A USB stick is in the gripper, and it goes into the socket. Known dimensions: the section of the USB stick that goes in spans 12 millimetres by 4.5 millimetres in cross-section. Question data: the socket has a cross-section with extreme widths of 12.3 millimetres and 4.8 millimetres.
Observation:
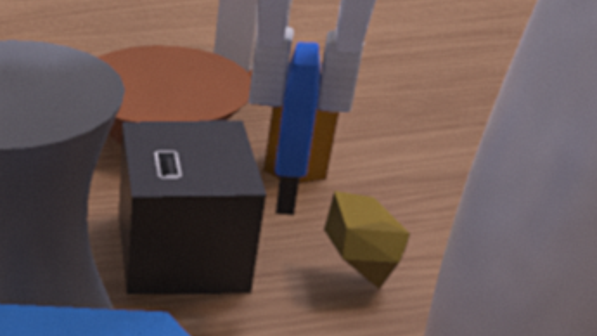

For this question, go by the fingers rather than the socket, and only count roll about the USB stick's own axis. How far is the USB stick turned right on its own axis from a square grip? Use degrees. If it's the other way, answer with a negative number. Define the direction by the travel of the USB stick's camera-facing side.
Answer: 0.0
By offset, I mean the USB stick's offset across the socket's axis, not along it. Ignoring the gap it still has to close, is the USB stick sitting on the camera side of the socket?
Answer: Yes
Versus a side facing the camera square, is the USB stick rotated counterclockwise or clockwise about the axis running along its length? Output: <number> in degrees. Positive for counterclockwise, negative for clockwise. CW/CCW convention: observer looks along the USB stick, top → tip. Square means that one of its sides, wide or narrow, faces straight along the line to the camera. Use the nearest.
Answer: +0.6
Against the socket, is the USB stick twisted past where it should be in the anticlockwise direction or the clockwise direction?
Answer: clockwise
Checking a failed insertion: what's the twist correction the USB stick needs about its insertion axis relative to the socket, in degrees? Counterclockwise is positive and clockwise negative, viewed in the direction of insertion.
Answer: 13.8°
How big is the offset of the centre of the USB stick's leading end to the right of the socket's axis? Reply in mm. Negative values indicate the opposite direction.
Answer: +30.3
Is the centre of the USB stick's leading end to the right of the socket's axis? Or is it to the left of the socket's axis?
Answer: right
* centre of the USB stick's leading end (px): x=286, y=202
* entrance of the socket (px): x=167, y=164
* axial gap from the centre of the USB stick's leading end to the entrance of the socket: 2.1 mm
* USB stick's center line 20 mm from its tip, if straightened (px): x=298, y=128
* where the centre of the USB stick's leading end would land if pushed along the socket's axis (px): x=284, y=209
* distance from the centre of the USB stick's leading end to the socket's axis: 34.6 mm
